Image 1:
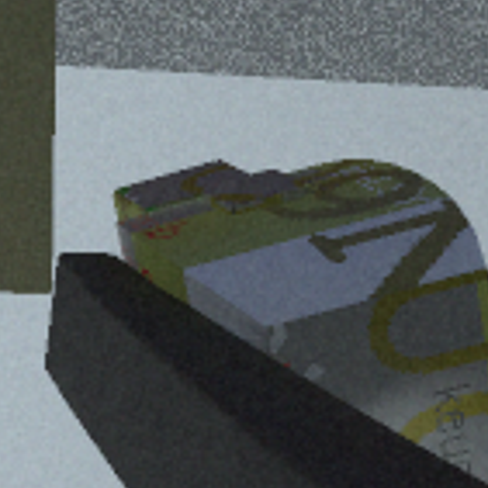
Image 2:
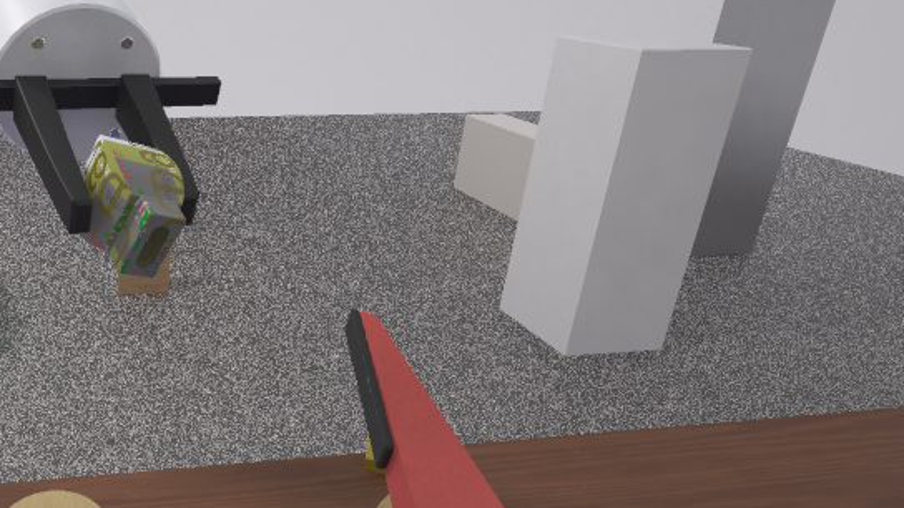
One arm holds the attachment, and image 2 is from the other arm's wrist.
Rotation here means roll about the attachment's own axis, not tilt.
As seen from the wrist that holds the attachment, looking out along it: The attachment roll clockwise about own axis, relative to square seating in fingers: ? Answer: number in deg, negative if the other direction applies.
-18
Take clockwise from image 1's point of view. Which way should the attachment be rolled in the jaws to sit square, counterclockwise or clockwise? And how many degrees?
18° clockwise
